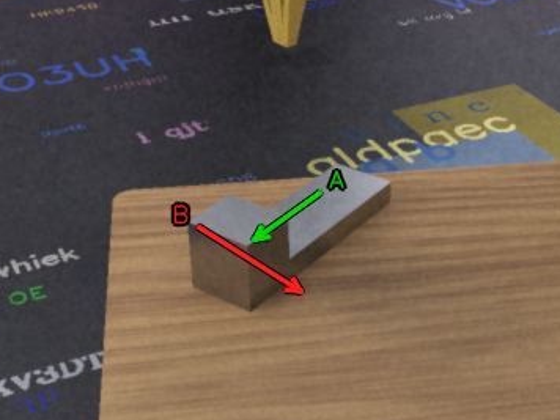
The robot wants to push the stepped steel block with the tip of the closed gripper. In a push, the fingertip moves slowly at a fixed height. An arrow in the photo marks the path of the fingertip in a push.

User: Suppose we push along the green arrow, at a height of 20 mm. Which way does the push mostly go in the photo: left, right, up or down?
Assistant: left

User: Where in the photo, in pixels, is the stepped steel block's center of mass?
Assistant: (280, 234)

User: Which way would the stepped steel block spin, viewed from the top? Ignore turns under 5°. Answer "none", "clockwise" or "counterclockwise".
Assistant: none
